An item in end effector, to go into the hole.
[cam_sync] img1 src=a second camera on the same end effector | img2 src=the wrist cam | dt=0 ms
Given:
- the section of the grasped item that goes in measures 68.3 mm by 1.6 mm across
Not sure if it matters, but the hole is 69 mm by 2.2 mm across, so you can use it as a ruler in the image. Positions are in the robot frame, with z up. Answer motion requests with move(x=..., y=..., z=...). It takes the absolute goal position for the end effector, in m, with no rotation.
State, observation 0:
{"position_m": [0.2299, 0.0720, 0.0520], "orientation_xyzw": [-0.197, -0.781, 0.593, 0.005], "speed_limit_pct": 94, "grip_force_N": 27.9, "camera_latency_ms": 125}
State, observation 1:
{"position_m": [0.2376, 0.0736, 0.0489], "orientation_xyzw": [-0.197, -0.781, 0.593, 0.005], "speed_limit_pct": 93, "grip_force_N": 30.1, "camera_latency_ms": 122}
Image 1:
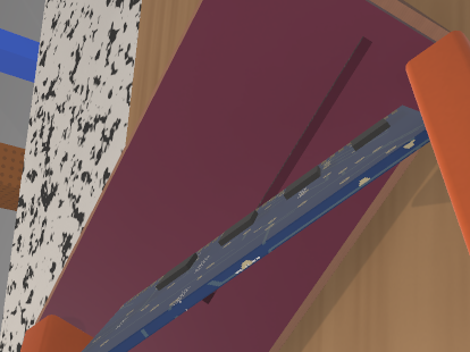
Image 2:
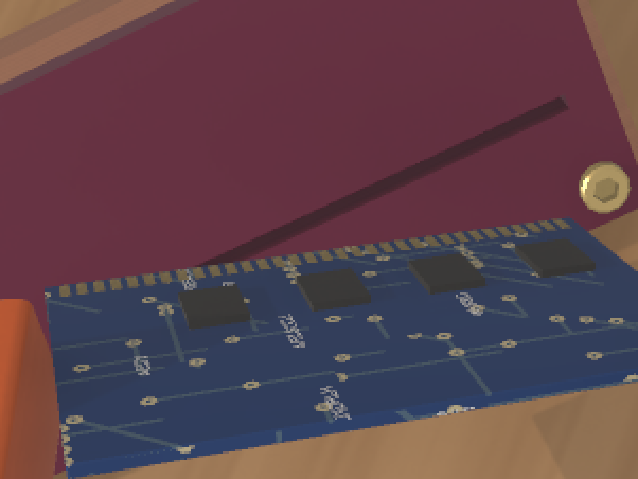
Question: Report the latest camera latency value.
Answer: 122 ms
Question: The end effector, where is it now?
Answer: [0.2376, 0.0736, 0.0489]
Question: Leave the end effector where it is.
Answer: move(x=0.2376, y=0.0736, z=0.0489)
